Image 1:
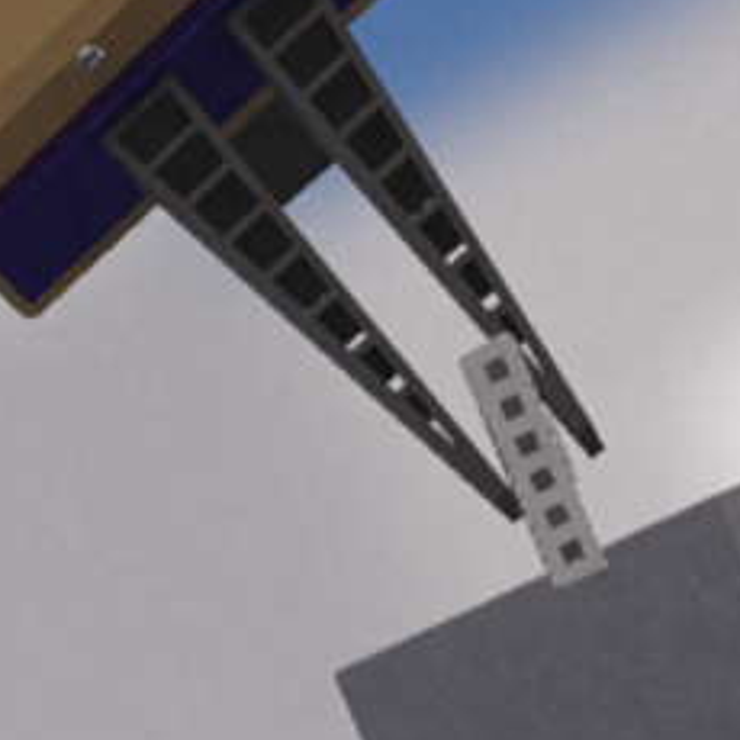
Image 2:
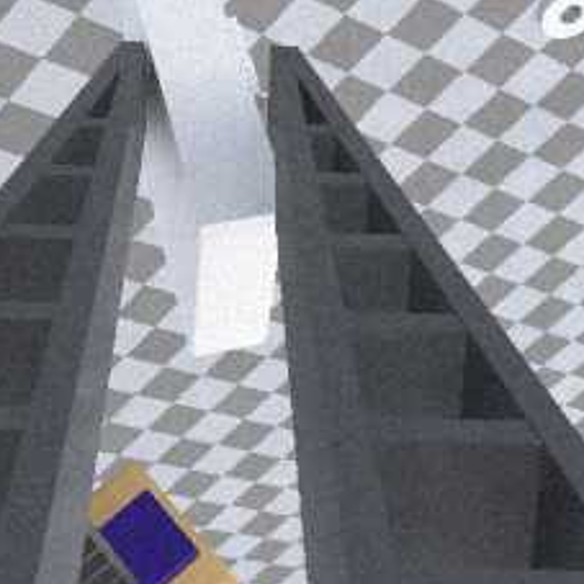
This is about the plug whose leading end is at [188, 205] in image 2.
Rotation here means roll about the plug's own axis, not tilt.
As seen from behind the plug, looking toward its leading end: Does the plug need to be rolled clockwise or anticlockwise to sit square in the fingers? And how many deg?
15° clockwise

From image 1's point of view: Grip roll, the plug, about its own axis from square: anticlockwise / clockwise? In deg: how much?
15° clockwise

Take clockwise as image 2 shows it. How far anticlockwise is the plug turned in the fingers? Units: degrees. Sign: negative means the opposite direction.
15
